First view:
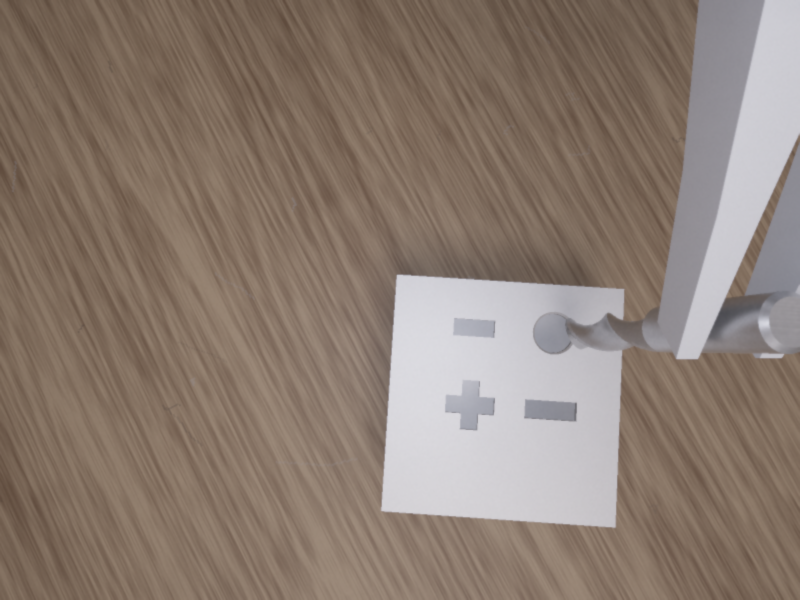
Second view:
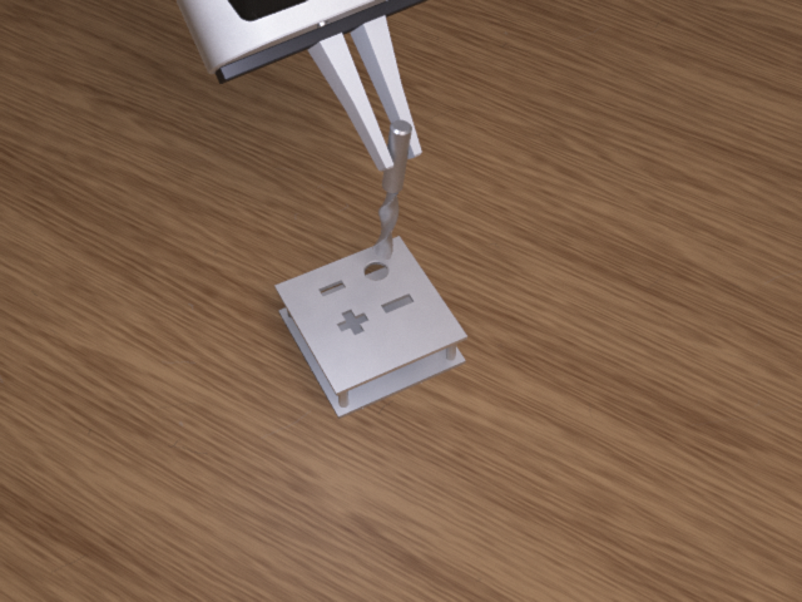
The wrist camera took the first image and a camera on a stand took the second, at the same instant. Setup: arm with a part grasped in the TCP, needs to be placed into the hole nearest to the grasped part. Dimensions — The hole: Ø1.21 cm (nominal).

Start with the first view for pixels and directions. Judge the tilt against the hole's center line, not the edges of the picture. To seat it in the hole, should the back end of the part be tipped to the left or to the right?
left
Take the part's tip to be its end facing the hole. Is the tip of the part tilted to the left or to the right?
The tip is tilted to the left.
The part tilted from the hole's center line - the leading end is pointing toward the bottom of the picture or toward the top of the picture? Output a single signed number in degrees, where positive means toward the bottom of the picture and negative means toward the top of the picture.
0
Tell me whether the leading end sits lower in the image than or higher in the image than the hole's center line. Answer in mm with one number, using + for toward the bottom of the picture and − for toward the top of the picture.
0
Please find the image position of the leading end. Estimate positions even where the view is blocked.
[575, 333]
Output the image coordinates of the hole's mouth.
[554, 333]
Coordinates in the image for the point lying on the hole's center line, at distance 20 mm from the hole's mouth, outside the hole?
[571, 331]
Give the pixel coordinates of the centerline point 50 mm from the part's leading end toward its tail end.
[671, 328]
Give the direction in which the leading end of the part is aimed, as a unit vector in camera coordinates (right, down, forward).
[-0.13, 0.08, 0.99]
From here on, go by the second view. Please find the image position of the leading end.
[382, 254]
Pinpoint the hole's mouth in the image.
[376, 270]
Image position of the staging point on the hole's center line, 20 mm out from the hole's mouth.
[375, 245]
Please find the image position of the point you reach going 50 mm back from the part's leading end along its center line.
[393, 181]
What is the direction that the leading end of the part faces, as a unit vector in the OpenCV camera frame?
[-0.12, 0.66, 0.75]
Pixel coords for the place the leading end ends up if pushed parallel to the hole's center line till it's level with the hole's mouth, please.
[382, 268]
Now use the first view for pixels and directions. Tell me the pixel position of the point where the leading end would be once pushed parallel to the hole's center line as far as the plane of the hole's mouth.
[565, 334]
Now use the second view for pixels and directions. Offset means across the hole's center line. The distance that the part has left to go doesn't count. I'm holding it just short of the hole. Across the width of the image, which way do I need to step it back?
To the left.
